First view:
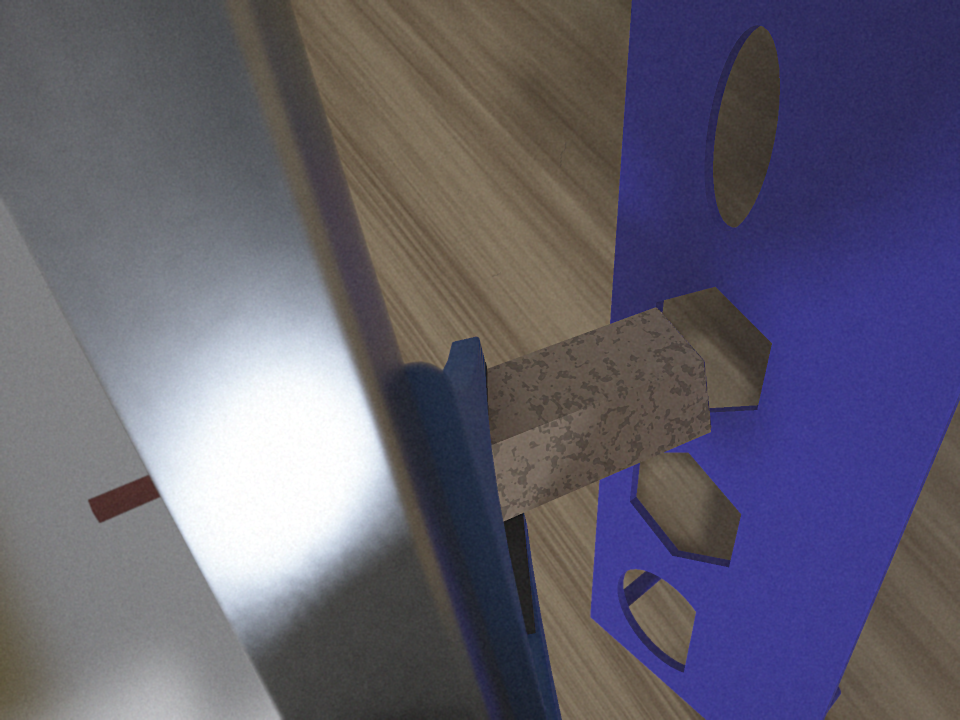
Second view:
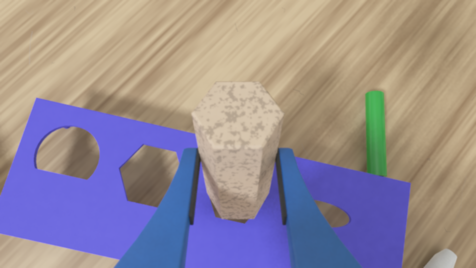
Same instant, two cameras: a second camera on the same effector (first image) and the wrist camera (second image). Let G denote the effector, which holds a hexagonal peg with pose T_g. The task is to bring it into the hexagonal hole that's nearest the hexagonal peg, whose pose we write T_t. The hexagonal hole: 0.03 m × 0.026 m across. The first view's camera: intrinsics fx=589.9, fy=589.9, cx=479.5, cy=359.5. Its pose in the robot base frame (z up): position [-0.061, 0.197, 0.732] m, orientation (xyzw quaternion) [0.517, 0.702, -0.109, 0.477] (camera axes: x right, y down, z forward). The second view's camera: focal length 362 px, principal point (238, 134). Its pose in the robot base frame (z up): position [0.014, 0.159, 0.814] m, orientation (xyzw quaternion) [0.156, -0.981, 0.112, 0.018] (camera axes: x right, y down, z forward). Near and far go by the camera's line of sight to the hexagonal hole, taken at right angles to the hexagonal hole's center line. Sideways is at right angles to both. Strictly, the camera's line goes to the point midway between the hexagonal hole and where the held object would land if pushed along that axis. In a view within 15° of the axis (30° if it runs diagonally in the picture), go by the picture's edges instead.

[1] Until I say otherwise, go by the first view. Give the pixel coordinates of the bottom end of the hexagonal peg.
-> (668, 374)
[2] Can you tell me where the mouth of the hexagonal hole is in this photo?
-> (704, 353)
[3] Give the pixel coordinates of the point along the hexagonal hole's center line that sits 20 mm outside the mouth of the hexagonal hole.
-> (642, 389)
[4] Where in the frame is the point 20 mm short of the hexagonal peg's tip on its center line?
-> (578, 409)
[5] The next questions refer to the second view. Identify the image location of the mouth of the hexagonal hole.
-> (235, 194)
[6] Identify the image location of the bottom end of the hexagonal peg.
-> (238, 193)
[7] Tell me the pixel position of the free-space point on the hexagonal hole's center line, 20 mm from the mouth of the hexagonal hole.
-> (238, 192)
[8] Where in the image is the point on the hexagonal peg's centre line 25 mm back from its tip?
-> (238, 170)
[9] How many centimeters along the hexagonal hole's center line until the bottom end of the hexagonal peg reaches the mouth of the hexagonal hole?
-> 1.24 cm
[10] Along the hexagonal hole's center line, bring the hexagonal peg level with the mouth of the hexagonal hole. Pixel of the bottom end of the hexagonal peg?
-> (236, 194)
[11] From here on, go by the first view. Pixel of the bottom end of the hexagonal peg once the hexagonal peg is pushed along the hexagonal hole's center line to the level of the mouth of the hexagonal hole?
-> (704, 353)
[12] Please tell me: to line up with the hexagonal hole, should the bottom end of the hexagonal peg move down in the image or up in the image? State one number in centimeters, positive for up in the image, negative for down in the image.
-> -0.01
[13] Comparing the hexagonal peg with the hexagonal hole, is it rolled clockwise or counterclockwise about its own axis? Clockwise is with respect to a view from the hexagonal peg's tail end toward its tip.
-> counterclockwise
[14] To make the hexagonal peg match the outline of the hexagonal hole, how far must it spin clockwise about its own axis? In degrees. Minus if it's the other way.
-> 11.6
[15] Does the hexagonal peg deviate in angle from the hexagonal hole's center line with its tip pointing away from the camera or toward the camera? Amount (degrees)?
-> 17.4 deg toward
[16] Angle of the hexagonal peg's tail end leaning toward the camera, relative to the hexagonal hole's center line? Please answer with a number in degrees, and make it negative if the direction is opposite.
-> -17.4
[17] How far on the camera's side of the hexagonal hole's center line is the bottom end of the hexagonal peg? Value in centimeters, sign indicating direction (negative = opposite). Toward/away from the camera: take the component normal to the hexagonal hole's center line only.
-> 0.02
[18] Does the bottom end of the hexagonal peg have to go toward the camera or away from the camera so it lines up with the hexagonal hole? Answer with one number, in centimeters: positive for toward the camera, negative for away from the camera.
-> -0.02
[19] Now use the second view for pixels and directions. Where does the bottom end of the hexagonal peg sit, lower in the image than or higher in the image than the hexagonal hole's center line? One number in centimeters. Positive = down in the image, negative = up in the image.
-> 0.01
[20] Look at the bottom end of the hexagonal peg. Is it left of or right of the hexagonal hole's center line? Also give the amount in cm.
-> 0.02 cm right
